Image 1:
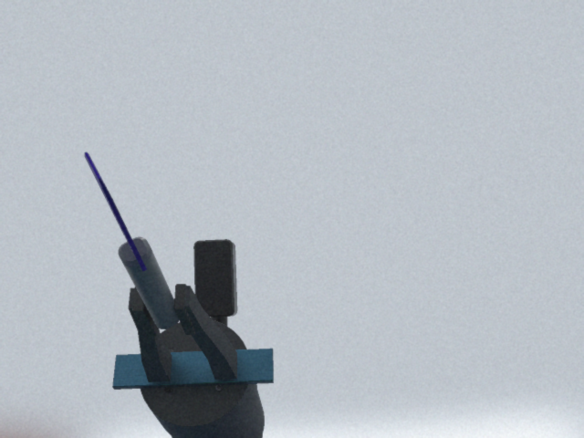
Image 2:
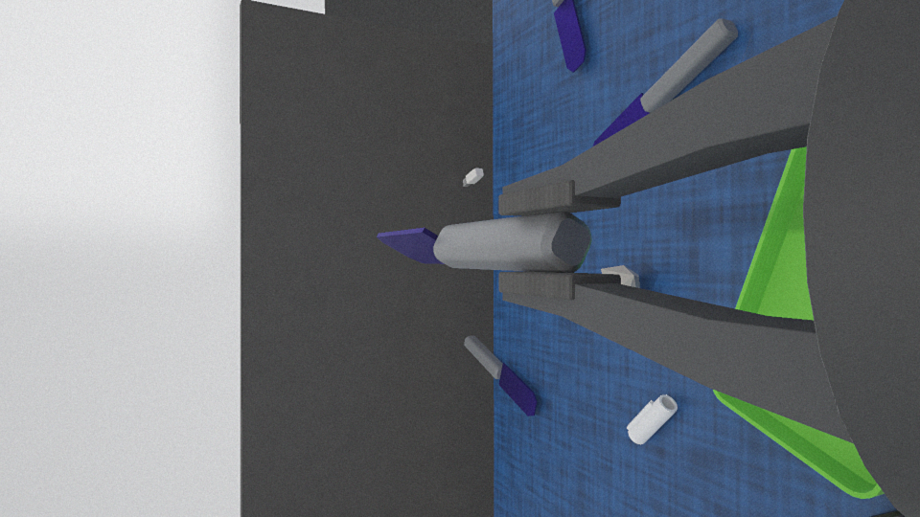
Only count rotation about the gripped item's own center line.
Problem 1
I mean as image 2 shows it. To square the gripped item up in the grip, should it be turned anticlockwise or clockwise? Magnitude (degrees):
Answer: Anticlockwise, 28 deg
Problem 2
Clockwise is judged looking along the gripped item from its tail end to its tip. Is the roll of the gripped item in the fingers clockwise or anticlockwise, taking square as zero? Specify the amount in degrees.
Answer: Clockwise, 28 deg
